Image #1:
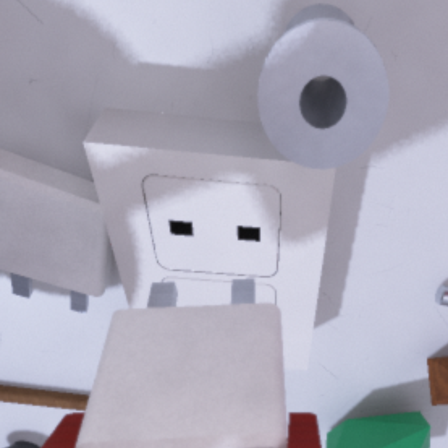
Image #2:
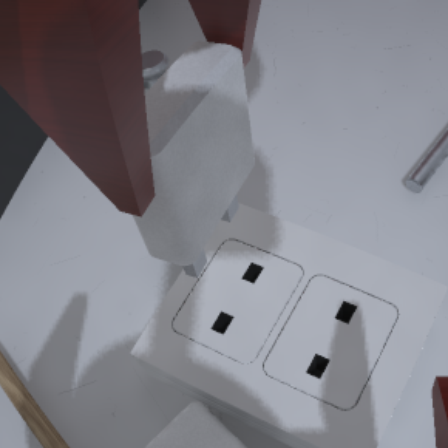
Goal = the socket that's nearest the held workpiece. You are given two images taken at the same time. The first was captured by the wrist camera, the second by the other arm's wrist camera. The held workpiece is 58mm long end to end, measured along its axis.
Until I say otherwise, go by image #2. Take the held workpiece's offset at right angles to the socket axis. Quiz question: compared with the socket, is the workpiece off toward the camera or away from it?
Away from it

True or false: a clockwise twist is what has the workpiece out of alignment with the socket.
False

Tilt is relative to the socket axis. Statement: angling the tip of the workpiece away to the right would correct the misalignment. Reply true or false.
true

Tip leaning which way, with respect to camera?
Toward the camera.

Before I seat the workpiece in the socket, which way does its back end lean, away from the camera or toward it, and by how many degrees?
Away from the camera, by 3 degrees.

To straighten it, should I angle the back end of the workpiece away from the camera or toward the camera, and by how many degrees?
Toward the camera, 3 degrees

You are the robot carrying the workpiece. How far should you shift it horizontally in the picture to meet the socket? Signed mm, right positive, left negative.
+2 mm

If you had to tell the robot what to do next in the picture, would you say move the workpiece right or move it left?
I'd say move it right.

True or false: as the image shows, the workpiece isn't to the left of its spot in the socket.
False
